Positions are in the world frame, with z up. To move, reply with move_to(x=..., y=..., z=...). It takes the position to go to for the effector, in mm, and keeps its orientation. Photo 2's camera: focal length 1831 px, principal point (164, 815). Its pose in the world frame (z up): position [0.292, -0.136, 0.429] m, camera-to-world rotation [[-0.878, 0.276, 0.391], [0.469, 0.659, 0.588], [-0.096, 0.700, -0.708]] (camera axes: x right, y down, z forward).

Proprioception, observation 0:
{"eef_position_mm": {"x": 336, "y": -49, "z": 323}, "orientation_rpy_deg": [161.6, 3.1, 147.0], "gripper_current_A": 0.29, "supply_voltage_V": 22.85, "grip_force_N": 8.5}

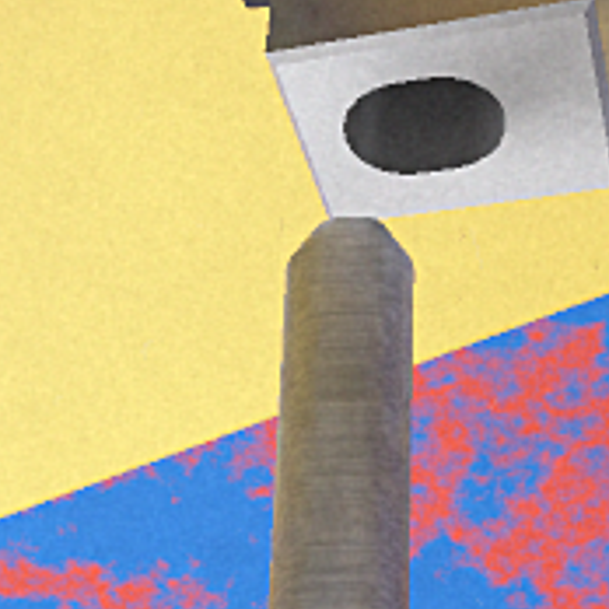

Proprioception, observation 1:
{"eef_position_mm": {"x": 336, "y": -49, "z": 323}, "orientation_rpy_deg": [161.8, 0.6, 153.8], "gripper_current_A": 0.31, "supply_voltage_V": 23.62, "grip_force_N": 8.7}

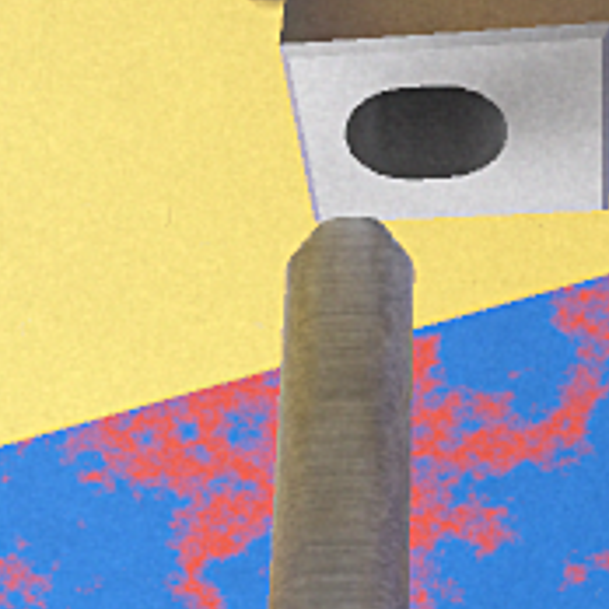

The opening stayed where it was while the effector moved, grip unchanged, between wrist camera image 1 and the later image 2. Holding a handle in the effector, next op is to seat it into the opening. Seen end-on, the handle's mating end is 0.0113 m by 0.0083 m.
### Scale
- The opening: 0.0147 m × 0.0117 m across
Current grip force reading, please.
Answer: 8.7 N
